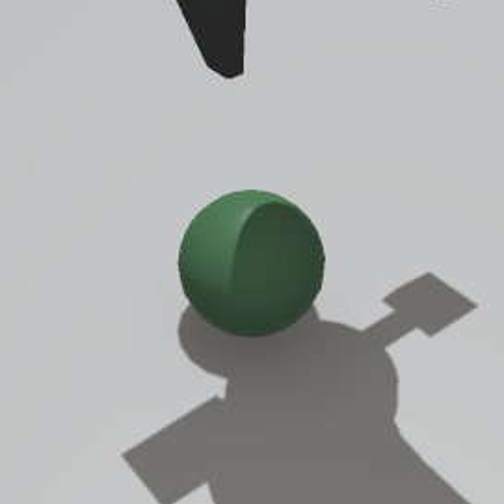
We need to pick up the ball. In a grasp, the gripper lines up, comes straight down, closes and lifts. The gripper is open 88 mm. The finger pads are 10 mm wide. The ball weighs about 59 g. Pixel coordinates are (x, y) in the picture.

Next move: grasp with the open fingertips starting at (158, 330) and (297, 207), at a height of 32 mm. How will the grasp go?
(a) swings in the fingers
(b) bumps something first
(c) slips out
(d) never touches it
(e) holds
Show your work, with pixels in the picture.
Way in: clear.
The fingers overlap it by 25 mm from their tips.
Width at the pads: 56 mm
Once gripped, the pads press on it about 10° from head-on.
Weight: about 59 g
Center of mass: (251, 263), 3 mm horizontally from the middle of where it's gripped
The pads can hold that.
Answer: e
